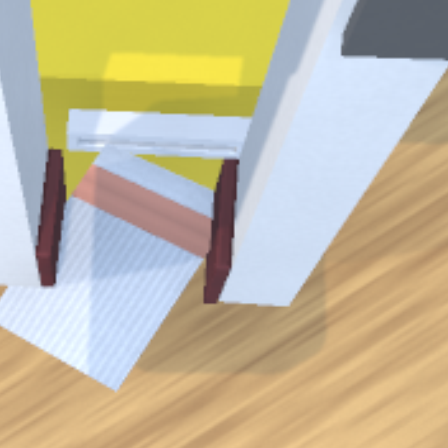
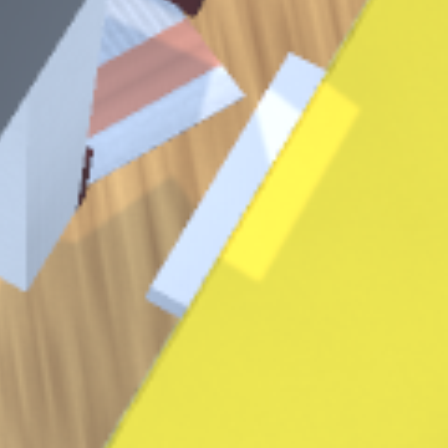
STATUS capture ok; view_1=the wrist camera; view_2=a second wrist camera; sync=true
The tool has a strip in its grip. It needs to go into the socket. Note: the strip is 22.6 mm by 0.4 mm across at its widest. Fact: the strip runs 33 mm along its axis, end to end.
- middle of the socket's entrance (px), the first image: [156, 146]
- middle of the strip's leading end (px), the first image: [171, 172]
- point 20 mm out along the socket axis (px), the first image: [145, 266]
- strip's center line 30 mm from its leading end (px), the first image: [60, 337]
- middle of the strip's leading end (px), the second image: [149, 150]
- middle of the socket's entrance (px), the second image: [216, 176]
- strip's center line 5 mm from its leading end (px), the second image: [121, 109]
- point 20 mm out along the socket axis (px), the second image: [42, 83]
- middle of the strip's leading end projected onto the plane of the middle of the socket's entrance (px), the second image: [211, 183]
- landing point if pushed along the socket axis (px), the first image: [174, 131]
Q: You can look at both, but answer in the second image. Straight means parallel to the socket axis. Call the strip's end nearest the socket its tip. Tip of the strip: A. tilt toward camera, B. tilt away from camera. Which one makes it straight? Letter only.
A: B
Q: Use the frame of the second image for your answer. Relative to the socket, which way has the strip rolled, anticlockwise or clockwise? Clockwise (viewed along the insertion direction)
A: anticlockwise
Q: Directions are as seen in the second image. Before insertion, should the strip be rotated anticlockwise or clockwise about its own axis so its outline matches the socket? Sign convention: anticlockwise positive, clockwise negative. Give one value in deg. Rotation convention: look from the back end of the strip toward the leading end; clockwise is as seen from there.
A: -9
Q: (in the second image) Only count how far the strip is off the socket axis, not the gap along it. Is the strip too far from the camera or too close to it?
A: Too close to the camera, by 5.0 mm.
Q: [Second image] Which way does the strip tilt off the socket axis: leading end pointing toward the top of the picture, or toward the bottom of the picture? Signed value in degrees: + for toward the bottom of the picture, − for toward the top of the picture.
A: 25
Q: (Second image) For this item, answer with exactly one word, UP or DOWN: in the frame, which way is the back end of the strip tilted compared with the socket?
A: UP
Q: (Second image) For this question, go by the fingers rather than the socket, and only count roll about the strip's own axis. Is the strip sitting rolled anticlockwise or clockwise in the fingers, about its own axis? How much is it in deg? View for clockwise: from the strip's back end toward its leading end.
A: anticlockwise, 9 deg
